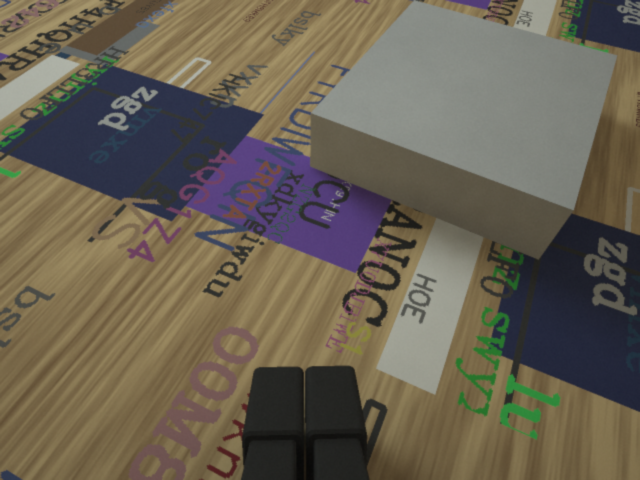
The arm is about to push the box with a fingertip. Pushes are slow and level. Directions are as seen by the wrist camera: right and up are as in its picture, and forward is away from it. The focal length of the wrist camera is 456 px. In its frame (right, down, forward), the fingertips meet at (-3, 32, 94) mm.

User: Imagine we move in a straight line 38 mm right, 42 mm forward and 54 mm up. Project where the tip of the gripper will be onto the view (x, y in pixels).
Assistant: (435, 166)

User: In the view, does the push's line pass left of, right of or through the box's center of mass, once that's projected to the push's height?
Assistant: Through it

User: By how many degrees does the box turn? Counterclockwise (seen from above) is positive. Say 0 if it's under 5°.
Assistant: 0

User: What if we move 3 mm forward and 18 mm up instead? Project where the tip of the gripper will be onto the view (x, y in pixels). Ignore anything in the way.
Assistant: (305, 305)

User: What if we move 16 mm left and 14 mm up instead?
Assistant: (229, 327)

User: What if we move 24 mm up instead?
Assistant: (304, 277)
